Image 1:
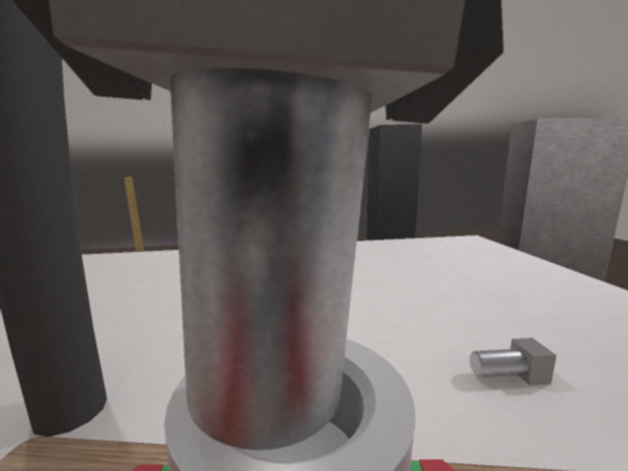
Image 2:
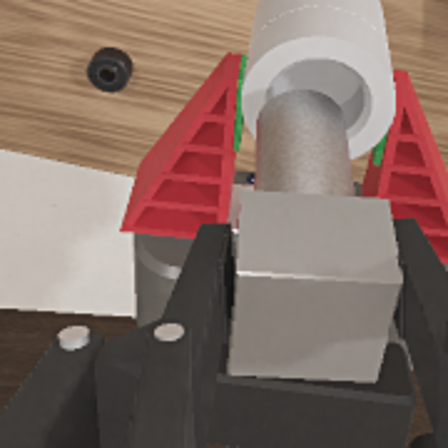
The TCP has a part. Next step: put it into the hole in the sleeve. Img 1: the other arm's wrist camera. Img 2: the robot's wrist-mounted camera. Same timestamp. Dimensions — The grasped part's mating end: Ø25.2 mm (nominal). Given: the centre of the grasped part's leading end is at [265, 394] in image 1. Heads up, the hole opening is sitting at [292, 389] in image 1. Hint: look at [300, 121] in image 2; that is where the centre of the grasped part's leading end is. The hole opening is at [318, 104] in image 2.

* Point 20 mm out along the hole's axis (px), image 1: [291, 290]
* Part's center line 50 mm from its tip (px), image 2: [307, 253]
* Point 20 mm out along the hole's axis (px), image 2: [318, 146]
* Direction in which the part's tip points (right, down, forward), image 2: [-0.01, -0.56, 0.83]
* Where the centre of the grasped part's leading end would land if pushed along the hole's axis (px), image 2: [300, 116]
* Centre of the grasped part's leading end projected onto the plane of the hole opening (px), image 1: [266, 408]

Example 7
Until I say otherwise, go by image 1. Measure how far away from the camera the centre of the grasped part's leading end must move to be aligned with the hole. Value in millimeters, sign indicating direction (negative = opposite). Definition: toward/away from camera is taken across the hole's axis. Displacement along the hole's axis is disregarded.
+4.2

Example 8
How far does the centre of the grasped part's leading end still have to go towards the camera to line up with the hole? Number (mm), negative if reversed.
-4.2

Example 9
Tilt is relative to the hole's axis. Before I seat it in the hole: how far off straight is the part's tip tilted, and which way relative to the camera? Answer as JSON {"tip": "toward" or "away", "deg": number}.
{"tip": "away", "deg": 2}

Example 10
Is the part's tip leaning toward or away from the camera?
It's leaning away from the camera.

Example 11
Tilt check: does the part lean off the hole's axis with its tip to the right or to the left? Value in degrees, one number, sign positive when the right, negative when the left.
-3

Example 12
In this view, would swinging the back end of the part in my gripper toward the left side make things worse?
No

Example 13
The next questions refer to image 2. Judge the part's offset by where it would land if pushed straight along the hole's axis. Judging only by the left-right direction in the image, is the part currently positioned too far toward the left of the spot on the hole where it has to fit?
Yes

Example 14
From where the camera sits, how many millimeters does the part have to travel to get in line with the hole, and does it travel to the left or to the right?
4.9 mm, to the right
